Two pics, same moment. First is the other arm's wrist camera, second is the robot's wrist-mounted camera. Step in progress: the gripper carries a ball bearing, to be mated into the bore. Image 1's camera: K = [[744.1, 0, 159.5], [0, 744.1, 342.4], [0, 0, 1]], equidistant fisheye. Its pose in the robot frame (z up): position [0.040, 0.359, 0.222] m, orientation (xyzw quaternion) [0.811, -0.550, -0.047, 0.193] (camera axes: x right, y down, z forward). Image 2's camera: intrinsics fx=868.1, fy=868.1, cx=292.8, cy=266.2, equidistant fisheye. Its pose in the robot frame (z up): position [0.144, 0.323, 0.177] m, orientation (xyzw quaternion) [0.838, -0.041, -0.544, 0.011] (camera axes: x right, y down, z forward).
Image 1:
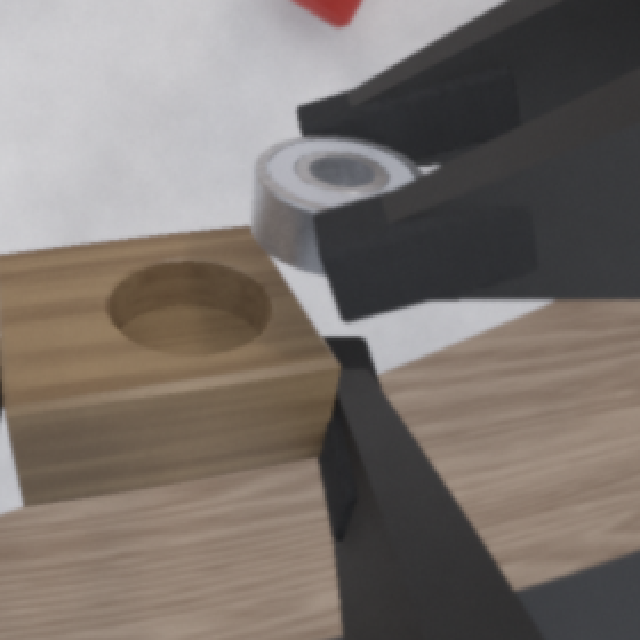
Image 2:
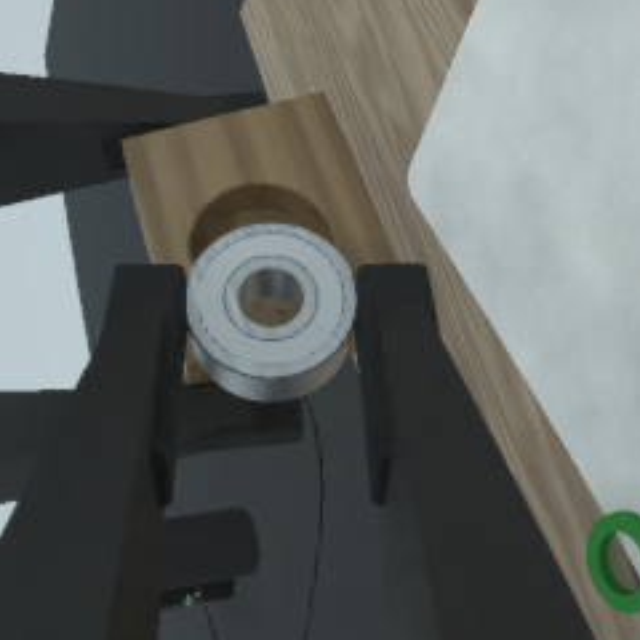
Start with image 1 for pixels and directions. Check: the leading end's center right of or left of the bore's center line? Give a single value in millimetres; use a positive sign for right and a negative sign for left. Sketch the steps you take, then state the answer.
Leading end at (335, 229), bore at (190, 301)
Gap along the axis ≈ 12.3 mm
Pushed straight in, it lands at (324, 305)
Its miss has a component of 134.0 px right
Scale that way ≈ 7.13 px/mm
Offset = 134.0 / 7.13 = 18.8 mm
=> +18.8
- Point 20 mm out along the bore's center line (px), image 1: (192, 171)
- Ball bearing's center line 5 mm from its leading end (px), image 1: (339, 196)
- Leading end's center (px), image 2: (270, 324)
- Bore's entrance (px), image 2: (262, 244)
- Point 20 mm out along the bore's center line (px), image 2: (266, 176)
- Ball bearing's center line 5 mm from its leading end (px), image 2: (270, 309)
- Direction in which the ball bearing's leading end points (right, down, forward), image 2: [-0.02, 0.46, 0.89]
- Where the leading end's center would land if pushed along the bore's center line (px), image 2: (268, 355)
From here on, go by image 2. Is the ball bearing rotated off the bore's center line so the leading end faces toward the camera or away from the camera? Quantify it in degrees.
1 degree toward
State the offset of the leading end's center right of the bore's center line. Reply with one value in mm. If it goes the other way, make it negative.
+2.1
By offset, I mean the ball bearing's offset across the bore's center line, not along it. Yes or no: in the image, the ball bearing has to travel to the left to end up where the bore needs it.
Yes
